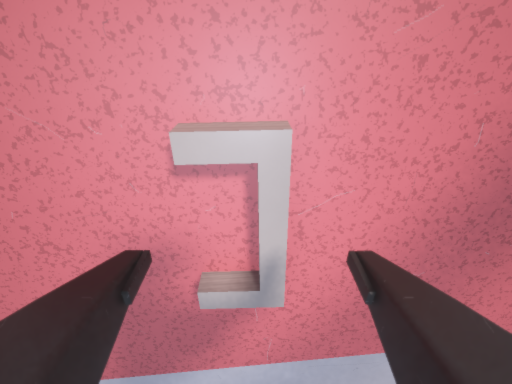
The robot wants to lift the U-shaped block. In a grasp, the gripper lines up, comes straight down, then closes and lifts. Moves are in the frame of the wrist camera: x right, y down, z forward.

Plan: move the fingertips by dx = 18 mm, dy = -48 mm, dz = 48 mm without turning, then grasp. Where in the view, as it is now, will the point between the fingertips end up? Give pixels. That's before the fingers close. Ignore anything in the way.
[286, 143]

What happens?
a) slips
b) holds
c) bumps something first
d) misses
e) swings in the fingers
c
